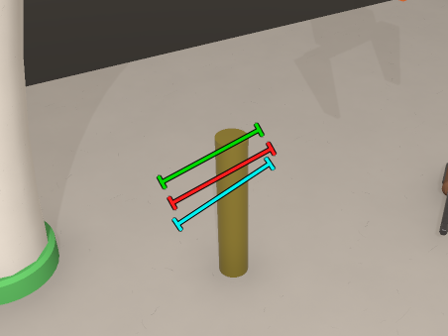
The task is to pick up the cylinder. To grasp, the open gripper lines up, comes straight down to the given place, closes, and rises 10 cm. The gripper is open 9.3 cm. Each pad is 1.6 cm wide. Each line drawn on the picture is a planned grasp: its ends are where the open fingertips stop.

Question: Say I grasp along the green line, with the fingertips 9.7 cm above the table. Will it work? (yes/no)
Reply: no
